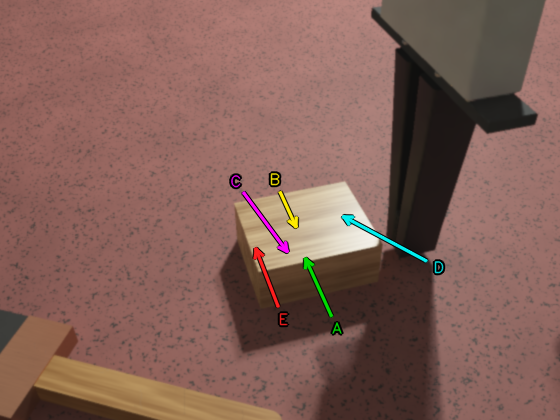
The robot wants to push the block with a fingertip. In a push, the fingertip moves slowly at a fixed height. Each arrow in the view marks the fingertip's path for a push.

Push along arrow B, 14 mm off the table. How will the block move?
It slides along with almost no turn.
